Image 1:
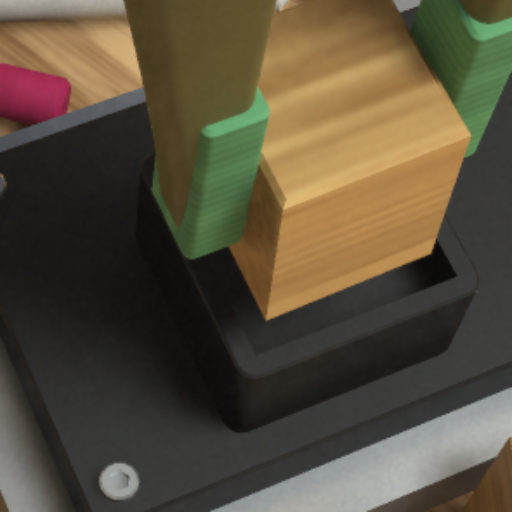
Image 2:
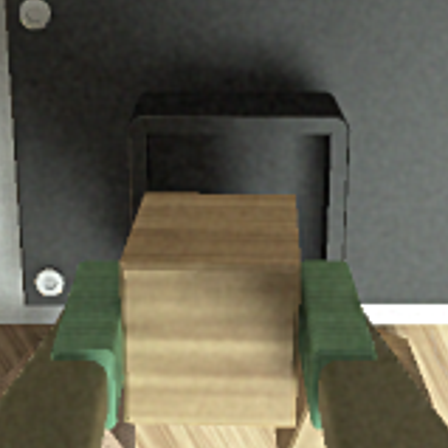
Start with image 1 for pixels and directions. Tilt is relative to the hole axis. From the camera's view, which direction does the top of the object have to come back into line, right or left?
Right
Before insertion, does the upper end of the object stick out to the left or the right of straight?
left
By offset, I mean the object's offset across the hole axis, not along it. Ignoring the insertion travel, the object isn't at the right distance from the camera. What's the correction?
Move it farther from the camera.
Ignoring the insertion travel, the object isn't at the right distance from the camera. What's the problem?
It's too close to the camera.
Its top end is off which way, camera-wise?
Toward the camera.
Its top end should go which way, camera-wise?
Away from the camera.
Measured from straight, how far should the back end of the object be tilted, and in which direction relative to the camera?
2°, away from the camera
